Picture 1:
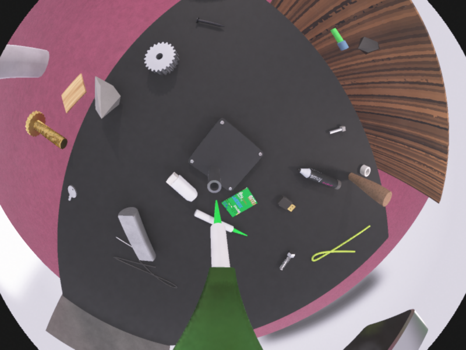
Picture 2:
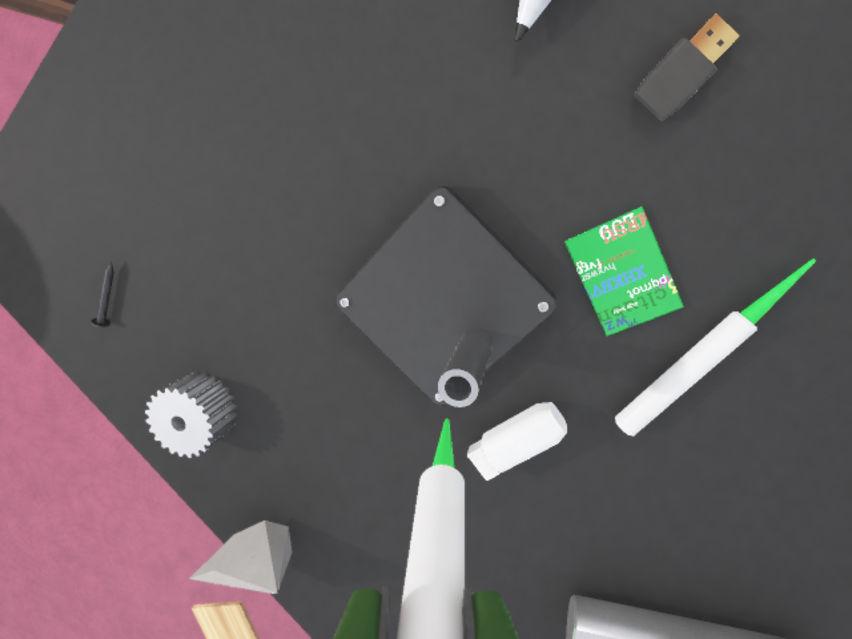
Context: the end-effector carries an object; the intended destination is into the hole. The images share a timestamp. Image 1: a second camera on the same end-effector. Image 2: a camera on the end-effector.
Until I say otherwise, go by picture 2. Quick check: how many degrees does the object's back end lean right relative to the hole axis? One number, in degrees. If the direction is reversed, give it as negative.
+8.4

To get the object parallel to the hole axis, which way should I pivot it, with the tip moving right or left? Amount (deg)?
8.4° right

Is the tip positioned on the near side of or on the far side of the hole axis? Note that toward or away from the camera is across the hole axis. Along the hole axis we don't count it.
near side
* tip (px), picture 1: (216, 200)
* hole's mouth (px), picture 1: (214, 186)
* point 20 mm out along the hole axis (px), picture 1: (214, 195)
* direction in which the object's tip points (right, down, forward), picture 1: [-0.11, -0.50, 0.86]
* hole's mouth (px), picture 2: (457, 388)
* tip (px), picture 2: (447, 420)
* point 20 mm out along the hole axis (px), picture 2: (447, 413)
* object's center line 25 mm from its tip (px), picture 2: (443, 466)
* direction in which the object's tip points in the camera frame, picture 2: [0.08, -0.29, 0.95]
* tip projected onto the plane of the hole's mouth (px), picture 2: (461, 384)
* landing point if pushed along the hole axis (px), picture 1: (215, 187)

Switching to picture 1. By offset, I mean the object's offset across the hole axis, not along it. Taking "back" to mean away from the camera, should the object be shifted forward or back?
forward

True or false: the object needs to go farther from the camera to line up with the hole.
False
